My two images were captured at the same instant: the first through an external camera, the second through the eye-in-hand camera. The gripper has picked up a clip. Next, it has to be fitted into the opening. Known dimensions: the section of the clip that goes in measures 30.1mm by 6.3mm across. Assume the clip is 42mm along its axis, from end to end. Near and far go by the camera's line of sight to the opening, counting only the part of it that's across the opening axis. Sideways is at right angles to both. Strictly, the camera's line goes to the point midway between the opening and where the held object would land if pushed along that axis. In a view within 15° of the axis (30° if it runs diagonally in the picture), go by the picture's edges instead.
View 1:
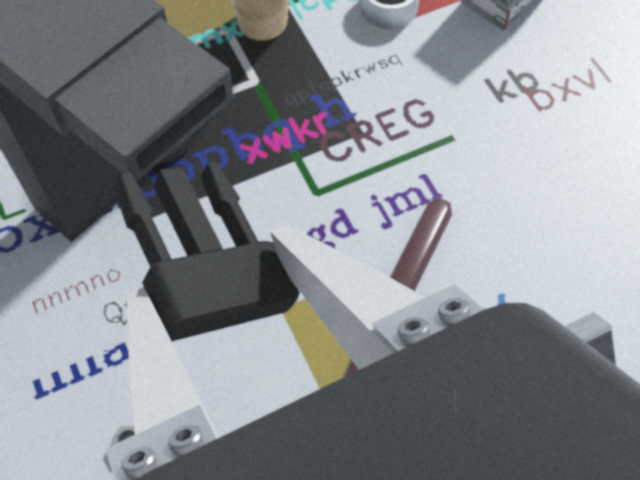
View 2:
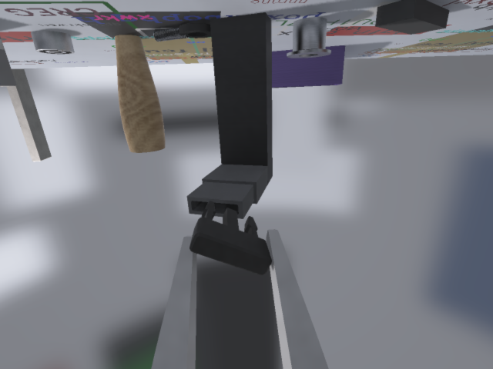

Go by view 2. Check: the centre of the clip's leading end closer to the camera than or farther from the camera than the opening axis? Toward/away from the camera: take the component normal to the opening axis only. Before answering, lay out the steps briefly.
View 2: leading end at (229, 213), opening at (214, 207)
View 1: leading end at (166, 175), opening at (182, 126)
Let g be the gap along the axis, d the offset away from view 2's camera, and s the offset to the right in view 2
s ≈ 9.2 mm
In view 2 it looks -3.2 mm out along the axis: 0.58 g + 0.82 d - 0.04 s = -3.2
In view 1 it looks 4.3 mm out along the axis: 0.86 g - 0.25 d - 0.44 s = 4.3
Solving: g = 7.2 mm, d = -8.6 mm
Answer: closer

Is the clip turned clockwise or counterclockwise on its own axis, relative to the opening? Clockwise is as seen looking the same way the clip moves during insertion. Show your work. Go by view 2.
Across its leading end, its midline runs from (207, 205) to (251, 222)
Matched to the opening, that would run from (205, 215) to (253, 212)
So it's rolled about 27° clockwise
Answer: clockwise

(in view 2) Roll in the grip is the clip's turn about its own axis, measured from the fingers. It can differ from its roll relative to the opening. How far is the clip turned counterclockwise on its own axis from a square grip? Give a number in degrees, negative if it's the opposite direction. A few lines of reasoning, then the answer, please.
Across its leading end, its midline runs from (207, 205) to (251, 222)
Square in the fingers, that would run from (205, 215) to (253, 212)
So it's rolled about 27° clockwise
Answer: -27

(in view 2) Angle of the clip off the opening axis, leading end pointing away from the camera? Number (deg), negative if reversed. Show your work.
Leading end at (229, 213)
30 mm back along its center line: (231, 240)
If it were straight, that would be at (207, 243)
The difference has a component of 14.2 px closer to the camera
At about 1.74 px/mm, that's 14.2 / 1.74 = 8.2 mm
Its rear end leans asin(8.2 / 30) = 16° that way, so its leading end points farther from the camera
Answer: +16

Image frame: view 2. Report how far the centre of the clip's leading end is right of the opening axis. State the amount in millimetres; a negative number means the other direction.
+9.2

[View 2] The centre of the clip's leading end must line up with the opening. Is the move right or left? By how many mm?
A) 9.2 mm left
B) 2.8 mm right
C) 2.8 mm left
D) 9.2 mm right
A

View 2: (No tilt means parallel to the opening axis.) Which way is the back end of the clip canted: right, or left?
It's canted right.
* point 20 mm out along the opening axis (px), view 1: (238, 170)
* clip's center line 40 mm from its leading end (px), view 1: (233, 310)
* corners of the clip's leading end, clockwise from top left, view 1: (120, 173), (217, 161), (209, 176), (113, 189)
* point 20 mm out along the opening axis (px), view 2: (199, 224)
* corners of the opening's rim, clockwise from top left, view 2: (190, 200), (238, 204), (238, 215), (192, 210)
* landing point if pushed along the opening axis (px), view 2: (233, 208)
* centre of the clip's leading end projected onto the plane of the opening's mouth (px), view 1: (147, 158)

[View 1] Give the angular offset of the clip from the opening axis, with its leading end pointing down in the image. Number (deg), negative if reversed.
-21

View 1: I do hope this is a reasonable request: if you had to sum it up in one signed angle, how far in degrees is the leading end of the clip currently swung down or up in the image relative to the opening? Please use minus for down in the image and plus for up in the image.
+21°

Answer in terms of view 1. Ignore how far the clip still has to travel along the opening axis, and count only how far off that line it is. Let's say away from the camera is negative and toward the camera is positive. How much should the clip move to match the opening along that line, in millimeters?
-3.5 mm

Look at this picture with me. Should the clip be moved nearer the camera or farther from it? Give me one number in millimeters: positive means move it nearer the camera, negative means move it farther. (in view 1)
-3.5 mm
